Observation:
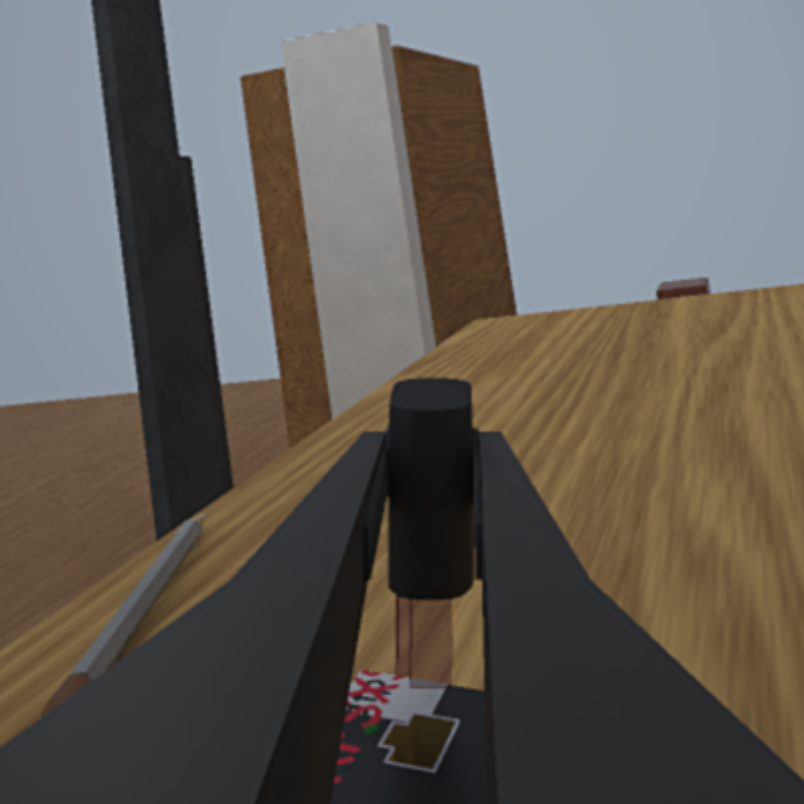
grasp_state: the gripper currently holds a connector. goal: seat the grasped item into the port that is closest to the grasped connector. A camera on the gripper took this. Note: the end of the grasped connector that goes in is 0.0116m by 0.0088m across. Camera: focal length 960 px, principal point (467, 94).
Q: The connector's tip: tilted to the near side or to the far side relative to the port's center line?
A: far side
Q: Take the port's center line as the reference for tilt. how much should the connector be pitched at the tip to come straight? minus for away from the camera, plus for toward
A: +2°
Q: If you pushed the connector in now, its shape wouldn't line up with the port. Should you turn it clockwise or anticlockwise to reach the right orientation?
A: Turn it clockwise.
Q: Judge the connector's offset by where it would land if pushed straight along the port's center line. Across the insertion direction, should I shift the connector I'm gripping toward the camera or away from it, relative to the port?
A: I should shift it toward the camera.
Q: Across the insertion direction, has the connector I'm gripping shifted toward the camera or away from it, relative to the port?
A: It has shifted away from the camera.
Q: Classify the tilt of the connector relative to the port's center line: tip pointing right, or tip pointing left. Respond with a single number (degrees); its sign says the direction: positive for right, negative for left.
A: 0
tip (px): (431, 666)
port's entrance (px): (423, 740)
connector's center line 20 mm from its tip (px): (431, 543)
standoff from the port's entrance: 7.3 mm
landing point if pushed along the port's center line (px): (431, 713)
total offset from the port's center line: 7.1 mm
